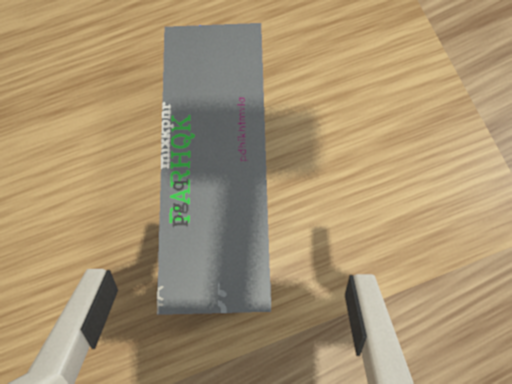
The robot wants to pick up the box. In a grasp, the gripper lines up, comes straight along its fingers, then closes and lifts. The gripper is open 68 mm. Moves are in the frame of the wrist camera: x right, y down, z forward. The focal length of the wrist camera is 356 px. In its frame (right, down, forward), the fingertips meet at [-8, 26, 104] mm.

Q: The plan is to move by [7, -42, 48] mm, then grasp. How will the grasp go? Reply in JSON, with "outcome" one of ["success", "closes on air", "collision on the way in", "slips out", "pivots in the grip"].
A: {"outcome": "collision on the way in"}

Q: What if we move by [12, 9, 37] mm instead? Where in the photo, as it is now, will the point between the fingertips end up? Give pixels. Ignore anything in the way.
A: [268, 281]

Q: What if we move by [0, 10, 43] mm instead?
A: [237, 280]

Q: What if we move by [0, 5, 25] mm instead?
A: [234, 279]

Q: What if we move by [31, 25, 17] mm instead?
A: [323, 342]

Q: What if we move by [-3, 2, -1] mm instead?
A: [219, 290]

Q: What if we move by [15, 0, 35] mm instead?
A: [273, 259]

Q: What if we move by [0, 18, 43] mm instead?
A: [237, 300]
